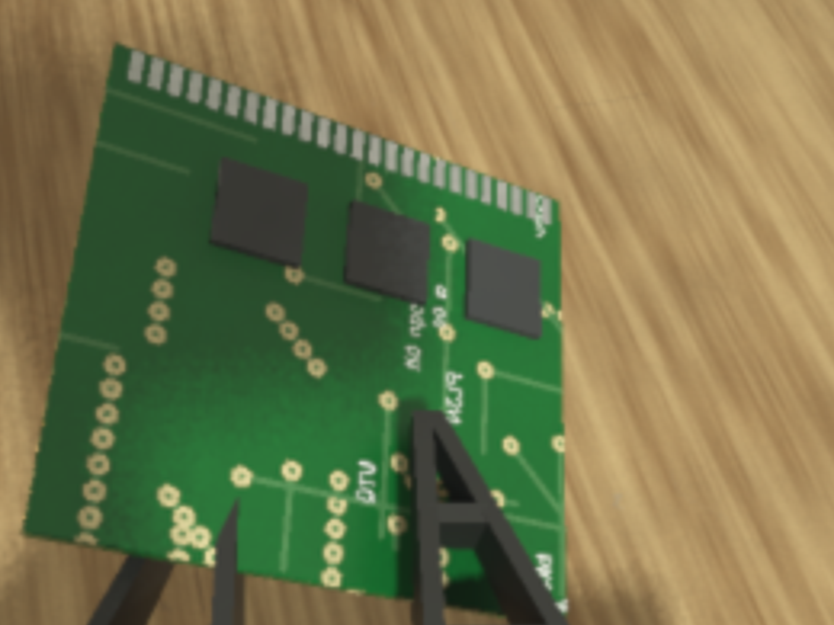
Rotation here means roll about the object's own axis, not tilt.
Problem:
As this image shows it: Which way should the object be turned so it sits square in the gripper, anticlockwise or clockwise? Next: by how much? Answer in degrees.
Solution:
anticlockwise, 23°
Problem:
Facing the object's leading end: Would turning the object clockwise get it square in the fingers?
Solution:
yes
